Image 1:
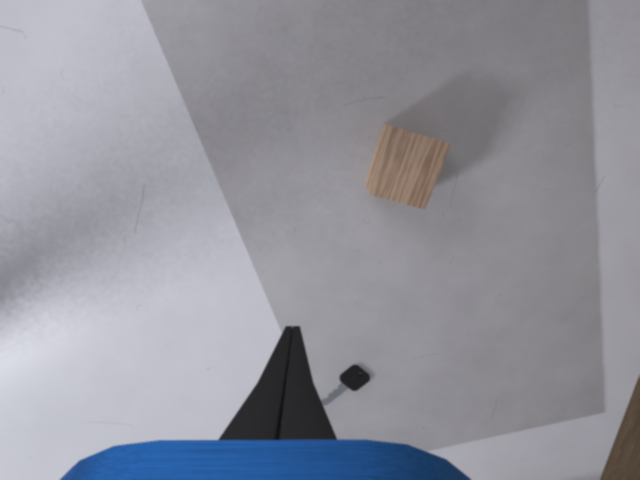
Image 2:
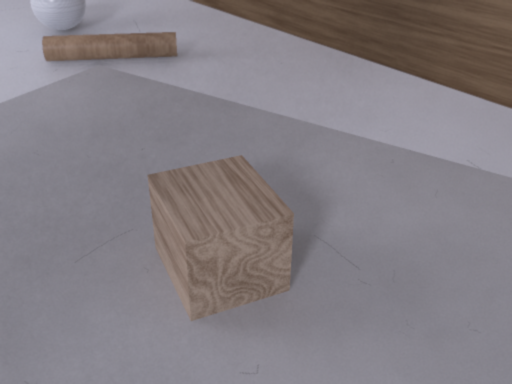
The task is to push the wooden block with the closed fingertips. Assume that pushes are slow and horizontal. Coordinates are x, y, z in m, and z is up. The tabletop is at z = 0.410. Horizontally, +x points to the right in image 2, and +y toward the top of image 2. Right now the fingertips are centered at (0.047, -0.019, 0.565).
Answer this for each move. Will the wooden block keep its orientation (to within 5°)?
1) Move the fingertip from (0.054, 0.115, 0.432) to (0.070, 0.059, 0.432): Yes
